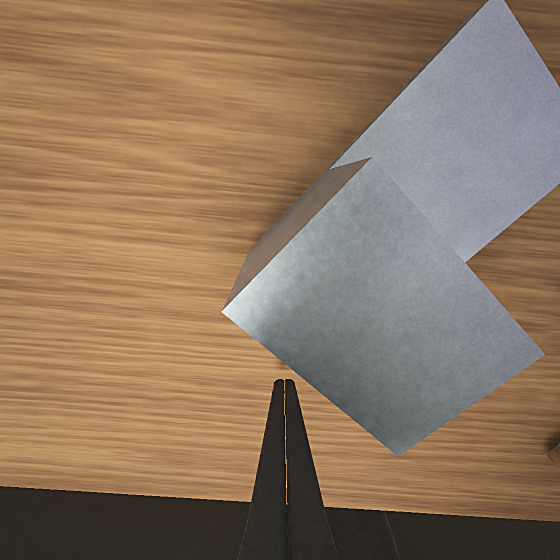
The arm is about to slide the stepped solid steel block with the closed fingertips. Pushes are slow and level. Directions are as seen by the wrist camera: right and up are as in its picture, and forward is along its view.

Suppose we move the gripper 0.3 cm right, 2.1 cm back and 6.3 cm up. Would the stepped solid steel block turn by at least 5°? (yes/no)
yes

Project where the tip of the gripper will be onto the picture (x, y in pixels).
[292, 234]

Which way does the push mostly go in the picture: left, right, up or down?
up

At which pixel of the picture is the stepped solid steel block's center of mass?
[381, 252]
